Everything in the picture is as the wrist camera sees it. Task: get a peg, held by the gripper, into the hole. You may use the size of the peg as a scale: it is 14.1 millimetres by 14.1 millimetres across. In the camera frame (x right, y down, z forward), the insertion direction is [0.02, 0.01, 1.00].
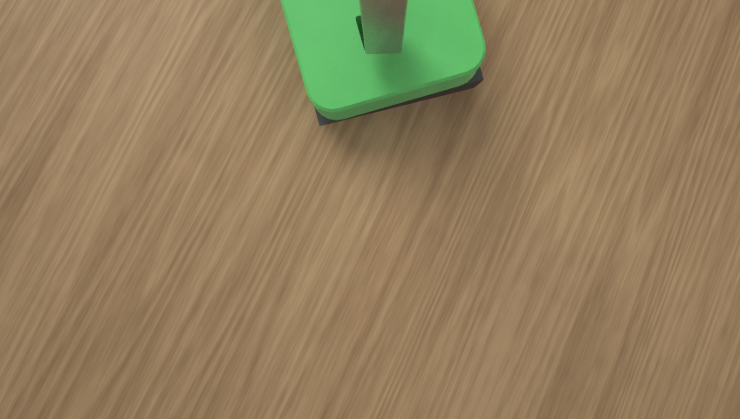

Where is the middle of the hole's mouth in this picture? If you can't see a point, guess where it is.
[377, 29]
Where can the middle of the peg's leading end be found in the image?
[383, 35]
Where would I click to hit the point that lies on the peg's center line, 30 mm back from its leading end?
[383, 5]
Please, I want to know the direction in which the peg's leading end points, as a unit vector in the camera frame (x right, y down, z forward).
[0.02, 0.01, 1.00]
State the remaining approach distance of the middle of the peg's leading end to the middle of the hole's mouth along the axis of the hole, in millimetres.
7.6 mm
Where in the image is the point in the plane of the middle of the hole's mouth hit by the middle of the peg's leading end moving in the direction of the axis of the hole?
[383, 42]
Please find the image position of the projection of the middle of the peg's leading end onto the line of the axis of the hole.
[376, 22]
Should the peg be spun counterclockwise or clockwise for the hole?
Counterclockwise
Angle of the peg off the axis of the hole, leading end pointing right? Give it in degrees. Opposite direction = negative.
0.0
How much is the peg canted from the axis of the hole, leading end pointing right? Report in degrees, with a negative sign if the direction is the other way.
0.0
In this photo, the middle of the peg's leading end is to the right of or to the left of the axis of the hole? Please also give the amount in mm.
right, 2.5 mm
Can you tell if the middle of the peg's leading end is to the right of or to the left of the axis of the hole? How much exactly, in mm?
right, 2.5 mm
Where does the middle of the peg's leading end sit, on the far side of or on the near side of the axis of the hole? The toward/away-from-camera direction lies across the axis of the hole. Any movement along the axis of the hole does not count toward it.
near side
